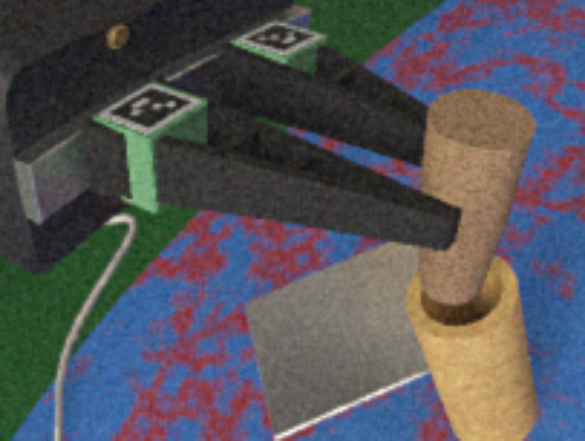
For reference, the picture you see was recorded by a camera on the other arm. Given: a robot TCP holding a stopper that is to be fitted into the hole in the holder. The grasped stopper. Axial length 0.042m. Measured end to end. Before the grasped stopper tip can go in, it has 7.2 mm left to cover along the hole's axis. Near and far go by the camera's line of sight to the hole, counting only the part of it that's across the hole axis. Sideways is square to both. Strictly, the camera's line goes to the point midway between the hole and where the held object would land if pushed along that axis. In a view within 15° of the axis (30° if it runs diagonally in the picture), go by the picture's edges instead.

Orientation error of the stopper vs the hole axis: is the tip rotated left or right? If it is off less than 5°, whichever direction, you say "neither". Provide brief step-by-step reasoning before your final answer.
Tip at (451, 280)
30 mm back along its center line: (471, 170)
If it were straight, that would be at (424, 176)
The difference has a component of 47.2 px right
At about 5.41 px/mm, that's 47.2 / 5.41 = 8.7 mm
Its top leans asin(8.7 / 30) = 17° that way, so its tip points left
Answer: left
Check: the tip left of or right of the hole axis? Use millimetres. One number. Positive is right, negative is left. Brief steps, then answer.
Tip at (451, 280), hole at (461, 292)
Gap along the axis ≈ 7.2 mm
Pushed straight in, it lands at (456, 301)
Its miss has a component of 6.6 px left
Scale that way ≈ 4.43 px/mm
Offset = 6.6 / 4.43 = 1.5 mm
Answer: -1.5
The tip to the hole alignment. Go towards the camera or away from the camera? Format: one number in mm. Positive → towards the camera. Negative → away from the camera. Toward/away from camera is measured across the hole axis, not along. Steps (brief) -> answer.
Tip at (451, 280), hole at (461, 292)
Gap along the axis ≈ 7.2 mm
Pushed straight in, it lands at (456, 301)
Its miss has a component of 7.6 px towards the camera
Scale that way ≈ 3.39 px/mm
Offset = 7.6 / 3.39 = 2.2 mm
Answer: -2.2
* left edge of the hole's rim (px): (421, 303)
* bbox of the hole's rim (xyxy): [420, 260, 502, 326]
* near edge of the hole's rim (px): (470, 324)
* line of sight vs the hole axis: 41°
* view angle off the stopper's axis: 44°
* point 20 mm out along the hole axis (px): (445, 230)
